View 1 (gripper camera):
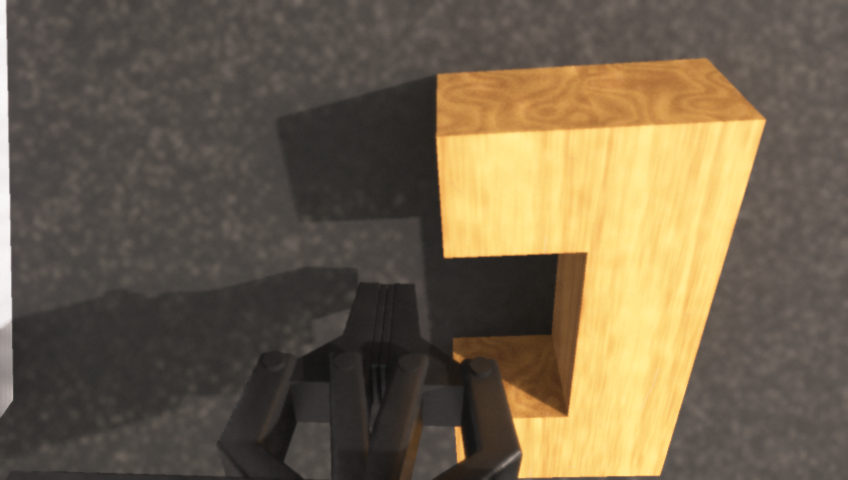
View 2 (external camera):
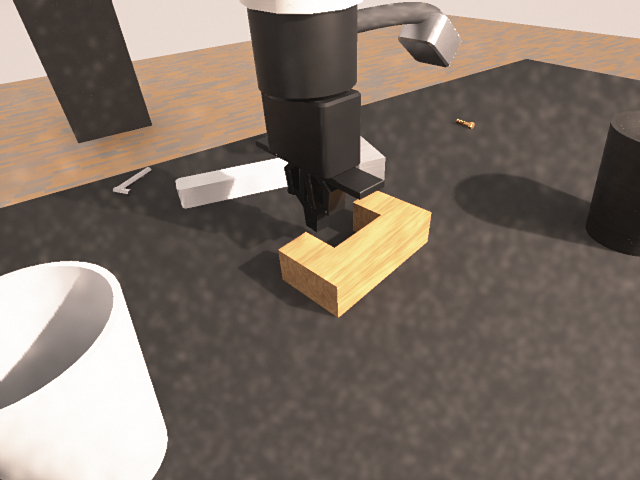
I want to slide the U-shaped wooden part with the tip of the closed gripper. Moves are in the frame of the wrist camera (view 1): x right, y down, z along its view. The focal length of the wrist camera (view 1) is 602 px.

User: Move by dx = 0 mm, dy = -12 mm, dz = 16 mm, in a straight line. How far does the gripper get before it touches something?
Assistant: About 14 mm

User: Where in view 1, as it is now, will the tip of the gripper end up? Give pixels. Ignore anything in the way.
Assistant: (392, 255)

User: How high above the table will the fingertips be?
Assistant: -6 mm
